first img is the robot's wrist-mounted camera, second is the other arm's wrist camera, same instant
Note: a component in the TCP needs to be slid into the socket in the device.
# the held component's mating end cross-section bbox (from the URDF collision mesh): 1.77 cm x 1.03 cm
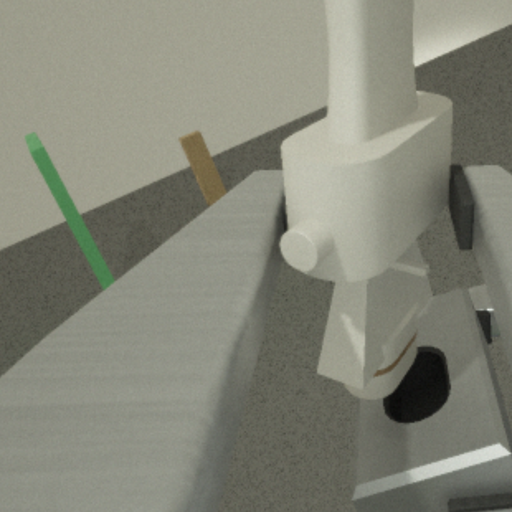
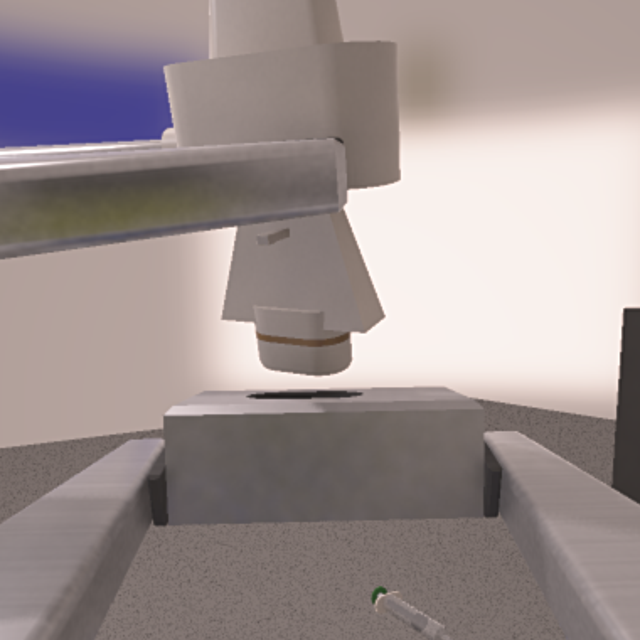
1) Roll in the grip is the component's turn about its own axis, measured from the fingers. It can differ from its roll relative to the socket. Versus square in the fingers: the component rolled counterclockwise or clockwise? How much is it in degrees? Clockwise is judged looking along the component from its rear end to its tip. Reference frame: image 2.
28 degrees clockwise
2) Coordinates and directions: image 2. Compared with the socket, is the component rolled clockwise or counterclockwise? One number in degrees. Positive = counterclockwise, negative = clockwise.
-28
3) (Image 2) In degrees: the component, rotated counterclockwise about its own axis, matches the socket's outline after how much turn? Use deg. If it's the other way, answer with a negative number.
28
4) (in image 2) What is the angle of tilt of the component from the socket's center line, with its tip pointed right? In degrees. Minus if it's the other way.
4
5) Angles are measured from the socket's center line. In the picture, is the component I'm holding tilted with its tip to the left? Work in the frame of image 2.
No
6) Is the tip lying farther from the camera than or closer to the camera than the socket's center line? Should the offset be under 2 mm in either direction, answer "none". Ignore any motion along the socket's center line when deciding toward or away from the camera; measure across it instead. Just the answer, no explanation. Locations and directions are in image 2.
Farther
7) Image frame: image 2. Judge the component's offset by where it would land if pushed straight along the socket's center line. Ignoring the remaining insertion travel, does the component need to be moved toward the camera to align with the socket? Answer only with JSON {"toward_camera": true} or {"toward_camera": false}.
{"toward_camera": true}
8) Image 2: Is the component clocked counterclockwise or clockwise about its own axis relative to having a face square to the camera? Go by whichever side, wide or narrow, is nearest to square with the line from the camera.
Clockwise
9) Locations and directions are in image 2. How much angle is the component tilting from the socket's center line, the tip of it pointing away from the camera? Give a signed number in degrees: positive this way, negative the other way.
19
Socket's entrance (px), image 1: (415, 381)
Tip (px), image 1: (380, 367)
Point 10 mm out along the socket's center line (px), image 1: (398, 339)
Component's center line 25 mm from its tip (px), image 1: (378, 251)
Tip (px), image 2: (305, 363)
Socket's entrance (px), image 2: (305, 394)
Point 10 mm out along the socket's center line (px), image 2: (303, 336)
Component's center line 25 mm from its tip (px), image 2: (291, 220)
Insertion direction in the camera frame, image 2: [0.02, 0.99, 0.12]
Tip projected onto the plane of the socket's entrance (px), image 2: (306, 392)
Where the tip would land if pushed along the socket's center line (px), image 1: (390, 389)
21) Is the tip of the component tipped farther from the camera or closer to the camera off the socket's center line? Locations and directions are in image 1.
Farther
